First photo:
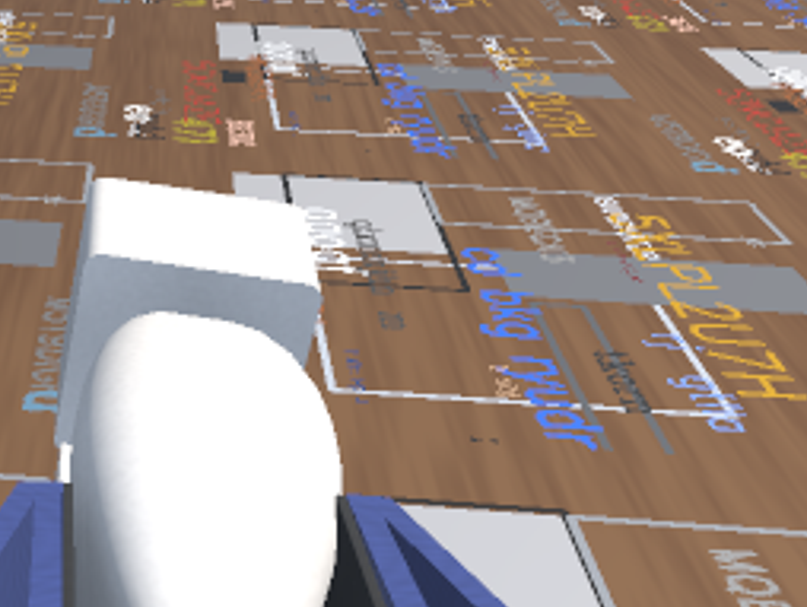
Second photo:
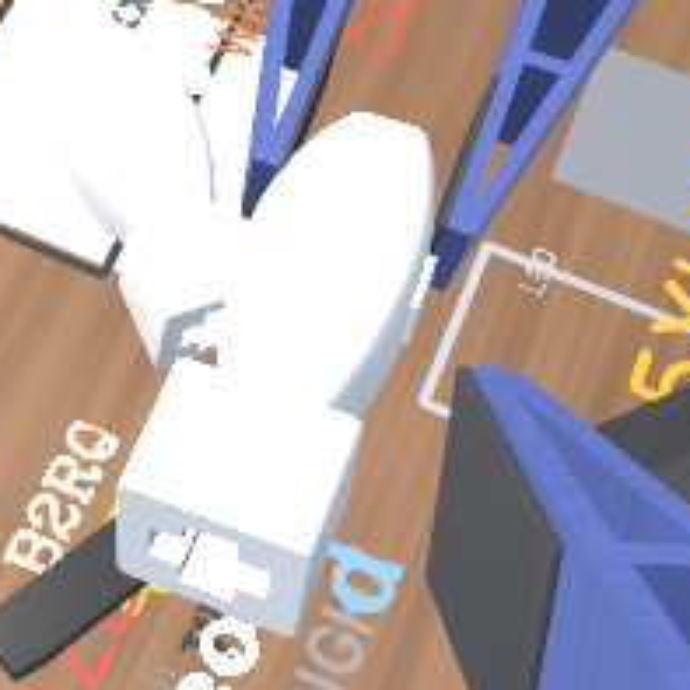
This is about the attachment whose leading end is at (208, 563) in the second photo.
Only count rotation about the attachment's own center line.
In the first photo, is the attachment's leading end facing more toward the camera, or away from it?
Away
